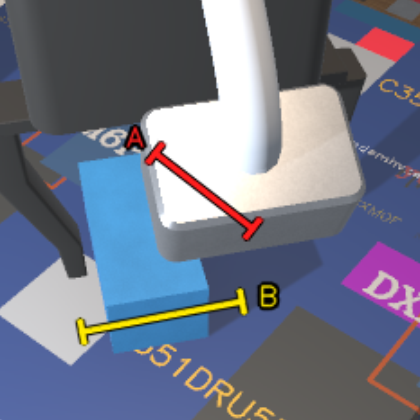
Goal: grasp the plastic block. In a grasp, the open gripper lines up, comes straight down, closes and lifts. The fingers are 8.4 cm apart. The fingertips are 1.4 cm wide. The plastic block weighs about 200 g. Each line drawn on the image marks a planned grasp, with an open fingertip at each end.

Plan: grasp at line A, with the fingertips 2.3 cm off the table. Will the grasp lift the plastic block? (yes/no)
no
